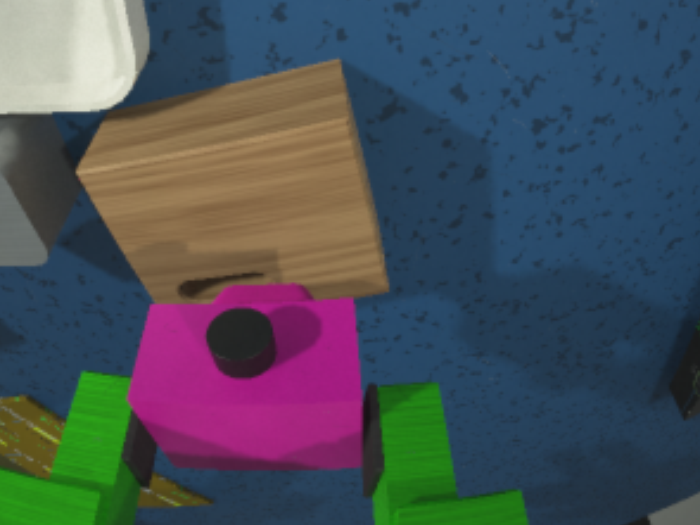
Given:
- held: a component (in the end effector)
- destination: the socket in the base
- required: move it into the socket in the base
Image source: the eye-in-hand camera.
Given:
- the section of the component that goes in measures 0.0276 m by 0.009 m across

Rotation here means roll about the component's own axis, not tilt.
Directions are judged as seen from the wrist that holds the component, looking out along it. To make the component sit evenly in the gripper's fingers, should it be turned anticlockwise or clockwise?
clockwise

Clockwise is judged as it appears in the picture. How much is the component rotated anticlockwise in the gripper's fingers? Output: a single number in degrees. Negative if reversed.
6

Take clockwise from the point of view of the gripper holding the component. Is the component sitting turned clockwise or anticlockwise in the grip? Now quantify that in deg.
6° anticlockwise
